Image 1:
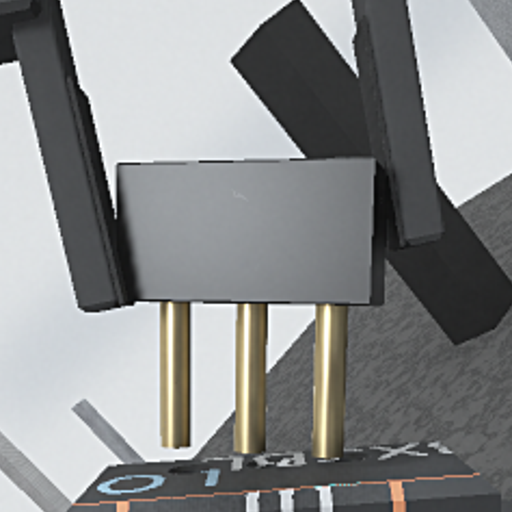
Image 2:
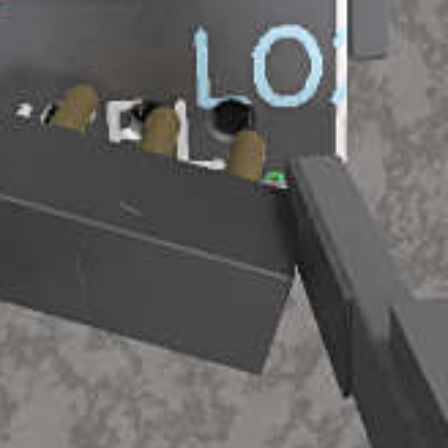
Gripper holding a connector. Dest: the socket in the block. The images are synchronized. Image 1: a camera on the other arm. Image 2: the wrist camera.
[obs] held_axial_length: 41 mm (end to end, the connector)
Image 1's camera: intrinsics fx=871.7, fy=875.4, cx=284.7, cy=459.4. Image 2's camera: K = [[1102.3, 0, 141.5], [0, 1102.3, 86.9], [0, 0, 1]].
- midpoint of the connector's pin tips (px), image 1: (250, 450)
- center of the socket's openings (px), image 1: (269, 463)
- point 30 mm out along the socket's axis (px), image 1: (254, 261)
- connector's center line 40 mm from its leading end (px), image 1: (253, 174)
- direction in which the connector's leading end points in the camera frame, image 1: [-0.02, 0.99, 0.17]
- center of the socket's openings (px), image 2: (146, 121)
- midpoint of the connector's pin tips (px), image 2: (164, 122)
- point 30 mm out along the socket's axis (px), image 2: (127, 223)
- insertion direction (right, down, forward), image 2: [0.08, -0.37, 0.93]
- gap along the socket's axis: 2.3 mm
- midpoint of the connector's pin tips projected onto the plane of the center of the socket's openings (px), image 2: (165, 116)
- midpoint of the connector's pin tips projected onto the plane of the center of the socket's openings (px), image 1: (251, 465)
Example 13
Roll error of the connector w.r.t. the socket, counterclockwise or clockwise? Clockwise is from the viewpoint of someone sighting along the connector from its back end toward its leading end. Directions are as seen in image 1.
clockwise
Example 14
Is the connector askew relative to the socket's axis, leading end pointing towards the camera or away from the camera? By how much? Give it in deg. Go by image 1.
towards, 1 degree
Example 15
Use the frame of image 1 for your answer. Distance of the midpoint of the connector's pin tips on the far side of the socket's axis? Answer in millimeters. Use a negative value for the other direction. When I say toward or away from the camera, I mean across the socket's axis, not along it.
-0.7
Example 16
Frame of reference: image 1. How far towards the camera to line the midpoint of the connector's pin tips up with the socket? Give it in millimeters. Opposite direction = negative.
-0.7
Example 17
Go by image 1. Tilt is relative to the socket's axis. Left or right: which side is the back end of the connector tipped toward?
Right
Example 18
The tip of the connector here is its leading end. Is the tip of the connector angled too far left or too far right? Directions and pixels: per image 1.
Too far left
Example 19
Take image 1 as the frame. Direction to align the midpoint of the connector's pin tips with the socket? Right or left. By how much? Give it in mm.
right, 2.8 mm
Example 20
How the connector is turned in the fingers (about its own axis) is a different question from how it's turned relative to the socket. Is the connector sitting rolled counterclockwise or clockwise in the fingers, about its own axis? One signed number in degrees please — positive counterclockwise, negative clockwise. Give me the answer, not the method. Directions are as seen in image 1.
-16
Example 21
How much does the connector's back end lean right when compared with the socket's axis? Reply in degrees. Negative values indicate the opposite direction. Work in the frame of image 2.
-5
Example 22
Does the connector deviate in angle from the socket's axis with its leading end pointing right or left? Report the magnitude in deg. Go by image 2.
right, 5 degrees
